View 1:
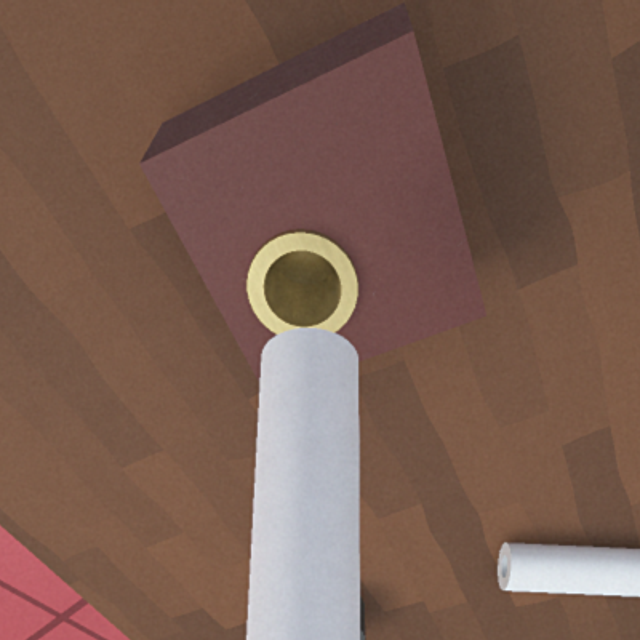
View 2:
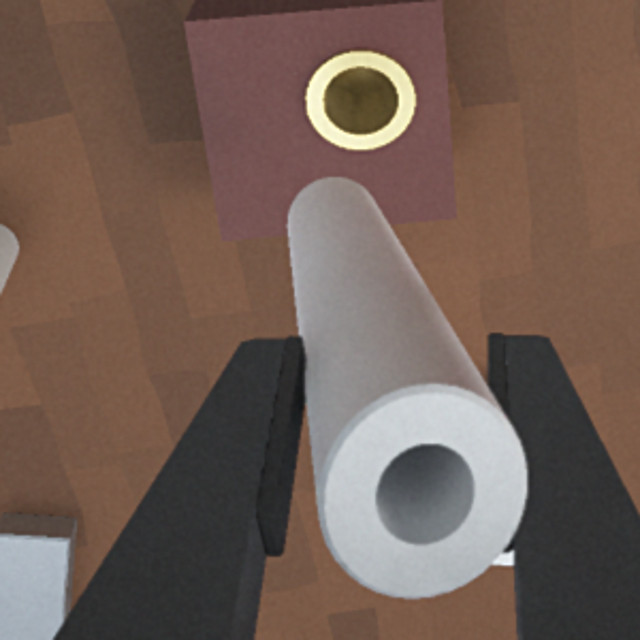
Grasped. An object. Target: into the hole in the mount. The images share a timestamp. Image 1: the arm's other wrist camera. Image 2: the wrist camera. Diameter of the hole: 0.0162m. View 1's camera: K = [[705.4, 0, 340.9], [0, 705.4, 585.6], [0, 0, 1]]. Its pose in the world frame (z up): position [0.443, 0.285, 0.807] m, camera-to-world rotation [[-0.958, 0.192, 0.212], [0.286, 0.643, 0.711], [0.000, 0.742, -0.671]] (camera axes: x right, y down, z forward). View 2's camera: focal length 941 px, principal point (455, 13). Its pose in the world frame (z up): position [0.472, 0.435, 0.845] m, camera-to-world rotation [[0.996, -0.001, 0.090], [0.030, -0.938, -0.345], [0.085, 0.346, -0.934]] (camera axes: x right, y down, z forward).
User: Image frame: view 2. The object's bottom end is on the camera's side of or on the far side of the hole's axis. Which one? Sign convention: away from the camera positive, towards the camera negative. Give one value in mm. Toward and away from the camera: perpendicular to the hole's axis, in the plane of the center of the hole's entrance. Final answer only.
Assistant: 5
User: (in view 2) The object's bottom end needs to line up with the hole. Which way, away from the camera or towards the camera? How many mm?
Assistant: Towards, 5 mm
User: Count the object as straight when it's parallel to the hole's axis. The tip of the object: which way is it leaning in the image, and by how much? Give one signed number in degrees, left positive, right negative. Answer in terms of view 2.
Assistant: 5.3°
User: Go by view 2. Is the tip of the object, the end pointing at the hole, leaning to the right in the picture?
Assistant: No
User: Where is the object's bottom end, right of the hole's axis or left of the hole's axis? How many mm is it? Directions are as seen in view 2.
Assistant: Left, 4 mm
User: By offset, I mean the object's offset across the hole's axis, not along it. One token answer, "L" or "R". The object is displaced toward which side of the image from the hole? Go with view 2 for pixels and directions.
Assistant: L
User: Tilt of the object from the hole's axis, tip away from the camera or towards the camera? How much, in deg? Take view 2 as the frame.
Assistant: Away, 21.0 degrees
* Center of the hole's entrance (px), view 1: (302, 290)
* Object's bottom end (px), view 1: (310, 361)
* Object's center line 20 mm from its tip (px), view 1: (307, 467)
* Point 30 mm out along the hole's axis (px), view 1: (296, 367)
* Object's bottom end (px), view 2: (333, 222)
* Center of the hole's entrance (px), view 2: (361, 101)
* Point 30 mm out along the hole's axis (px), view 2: (359, 172)
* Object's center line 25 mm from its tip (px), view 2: (345, 257)
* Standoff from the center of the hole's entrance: 38 mm
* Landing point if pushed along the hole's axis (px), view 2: (339, 122)
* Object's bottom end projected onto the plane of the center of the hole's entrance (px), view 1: (315, 260)
